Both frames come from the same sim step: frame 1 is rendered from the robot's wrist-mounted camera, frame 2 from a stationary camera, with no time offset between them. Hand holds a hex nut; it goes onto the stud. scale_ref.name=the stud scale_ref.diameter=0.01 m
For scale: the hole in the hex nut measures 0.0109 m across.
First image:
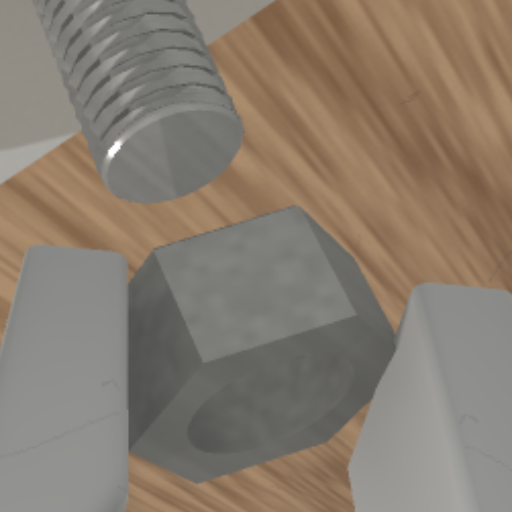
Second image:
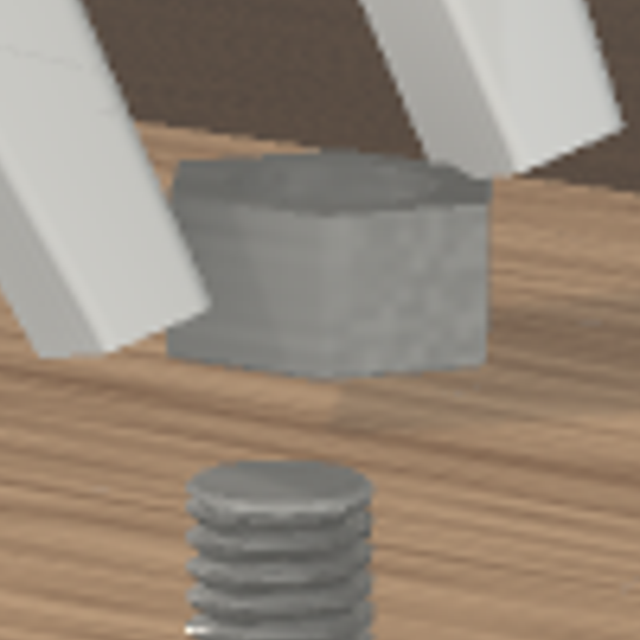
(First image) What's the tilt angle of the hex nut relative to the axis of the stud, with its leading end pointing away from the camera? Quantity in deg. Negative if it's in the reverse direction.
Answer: 0.4

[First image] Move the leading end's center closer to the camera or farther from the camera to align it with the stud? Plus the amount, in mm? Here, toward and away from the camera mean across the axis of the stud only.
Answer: Closer, 4.6 mm

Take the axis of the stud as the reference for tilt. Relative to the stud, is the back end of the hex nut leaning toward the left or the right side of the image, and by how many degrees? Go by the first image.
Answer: Toward the right side, 2.0 degrees
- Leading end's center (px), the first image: [219, 296]
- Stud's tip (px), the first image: [174, 158]
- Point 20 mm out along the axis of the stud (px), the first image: [286, 423]
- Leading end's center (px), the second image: [328, 345]
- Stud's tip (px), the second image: [279, 480]
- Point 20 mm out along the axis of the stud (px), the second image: [277, 103]
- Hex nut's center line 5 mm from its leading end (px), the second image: [330, 249]
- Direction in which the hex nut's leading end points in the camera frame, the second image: [0.01, 0.99, 0.16]
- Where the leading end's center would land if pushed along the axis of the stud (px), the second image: [329, 499]
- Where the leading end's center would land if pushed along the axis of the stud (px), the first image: [179, 199]

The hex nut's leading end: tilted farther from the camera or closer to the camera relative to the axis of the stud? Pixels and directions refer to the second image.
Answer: Closer

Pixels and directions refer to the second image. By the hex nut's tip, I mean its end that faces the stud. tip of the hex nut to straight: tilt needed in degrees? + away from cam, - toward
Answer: +1.6°
